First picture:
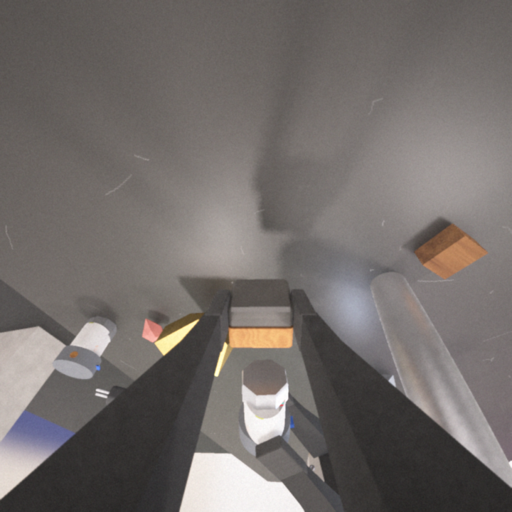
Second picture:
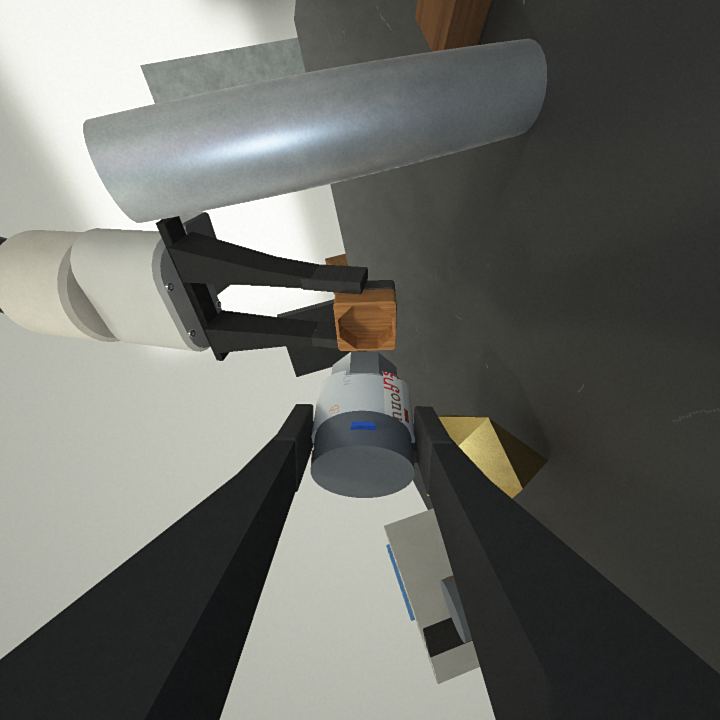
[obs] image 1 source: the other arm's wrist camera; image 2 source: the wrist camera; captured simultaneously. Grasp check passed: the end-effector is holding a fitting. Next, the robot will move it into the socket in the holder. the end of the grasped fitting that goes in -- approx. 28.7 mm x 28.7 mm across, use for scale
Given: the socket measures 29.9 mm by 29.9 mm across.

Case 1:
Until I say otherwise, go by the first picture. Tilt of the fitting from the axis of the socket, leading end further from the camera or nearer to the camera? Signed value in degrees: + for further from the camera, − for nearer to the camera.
0

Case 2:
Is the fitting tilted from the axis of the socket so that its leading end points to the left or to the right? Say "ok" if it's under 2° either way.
ok
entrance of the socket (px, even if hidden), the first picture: (260, 327)
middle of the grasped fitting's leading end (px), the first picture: (264, 376)
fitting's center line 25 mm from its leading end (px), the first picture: (264, 403)
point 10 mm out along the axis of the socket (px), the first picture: (260, 341)
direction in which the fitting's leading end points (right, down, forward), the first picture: [-0.01, -0.93, -0.37]
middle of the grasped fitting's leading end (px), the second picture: (364, 373)
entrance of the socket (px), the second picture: (366, 328)
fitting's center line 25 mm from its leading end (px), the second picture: (363, 416)
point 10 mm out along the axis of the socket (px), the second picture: (365, 339)
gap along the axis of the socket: 37 mm
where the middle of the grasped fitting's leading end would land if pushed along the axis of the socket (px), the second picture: (365, 324)
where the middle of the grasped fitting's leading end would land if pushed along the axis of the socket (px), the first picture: (264, 328)
